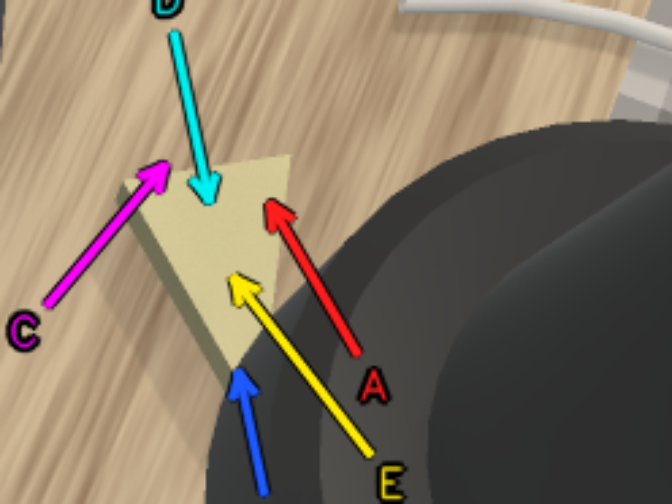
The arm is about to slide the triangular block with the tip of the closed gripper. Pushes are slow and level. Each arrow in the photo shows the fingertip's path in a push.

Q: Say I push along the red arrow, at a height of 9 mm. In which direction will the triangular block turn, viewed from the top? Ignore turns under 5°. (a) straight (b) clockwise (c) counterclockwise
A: c
